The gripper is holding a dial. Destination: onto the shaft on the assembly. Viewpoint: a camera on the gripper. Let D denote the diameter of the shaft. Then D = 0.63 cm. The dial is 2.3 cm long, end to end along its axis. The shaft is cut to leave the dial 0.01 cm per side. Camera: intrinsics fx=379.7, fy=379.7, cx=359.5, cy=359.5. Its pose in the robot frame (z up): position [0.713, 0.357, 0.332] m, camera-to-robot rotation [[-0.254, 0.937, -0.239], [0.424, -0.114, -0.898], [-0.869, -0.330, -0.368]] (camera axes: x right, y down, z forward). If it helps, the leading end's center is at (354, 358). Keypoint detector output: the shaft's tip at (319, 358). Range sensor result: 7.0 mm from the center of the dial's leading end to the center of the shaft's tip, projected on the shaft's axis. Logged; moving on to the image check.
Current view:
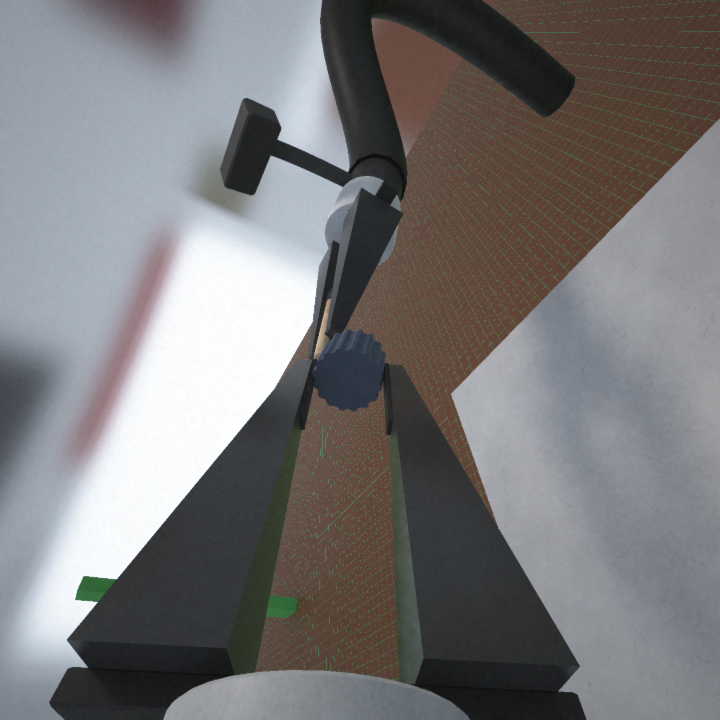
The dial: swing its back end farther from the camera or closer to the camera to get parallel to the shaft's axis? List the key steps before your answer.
Leading end at (354, 358)
20 mm back along its center line: (347, 377)
If it were straight, that would be at (352, 382)
The difference has a component of 3.7 px closer to the camera
At about 1.83 px/mm, that's 3.7 / 1.83 = 2.0 mm
Its back end leans asin(2.0 / 20) = 6° that way, so its leading end points farther from the camera
Final answer: Farther
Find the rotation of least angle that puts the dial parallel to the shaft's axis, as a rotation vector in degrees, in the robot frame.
[-6, 7, -3]
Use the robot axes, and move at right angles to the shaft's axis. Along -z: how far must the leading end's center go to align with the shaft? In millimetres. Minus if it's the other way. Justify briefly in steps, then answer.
Move right ≈ -17.4 mm, along [-0.14, 0.35, -0.93]
Move farther from the camera ≈ 7.4 mm, along [0.69, -0.64, -0.34]
z: -17.4 × -0.93 + 7.4 × -0.34 = 13.7 mm
Final answer: -13.7
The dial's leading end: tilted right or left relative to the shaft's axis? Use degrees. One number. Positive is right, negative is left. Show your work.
Leading end at (354, 358)
20 mm back along its center line: (347, 377)
If it were straight, that would be at (352, 382)
The difference has a component of 5.7 px left
At about 2.23 px/mm, that's 5.7 / 2.23 = 2.6 mm
Its back end leans asin(2.6 / 20) = 7° that way, so its leading end points right
Final answer: 7
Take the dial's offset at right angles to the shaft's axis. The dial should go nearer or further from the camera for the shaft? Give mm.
Further, 7.4 mm.
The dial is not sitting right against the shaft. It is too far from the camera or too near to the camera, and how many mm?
Too near to the camera, by 7.4 mm.
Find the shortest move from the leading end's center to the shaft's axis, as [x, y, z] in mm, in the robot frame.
[7.5, -10.8, 13.6]
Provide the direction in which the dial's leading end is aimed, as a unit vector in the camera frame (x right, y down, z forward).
[0.13, -0.42, 0.90]
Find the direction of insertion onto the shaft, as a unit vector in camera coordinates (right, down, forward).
[0.02, -0.53, 0.85]
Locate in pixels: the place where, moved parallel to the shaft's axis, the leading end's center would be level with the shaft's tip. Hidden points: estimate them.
(355, 351)
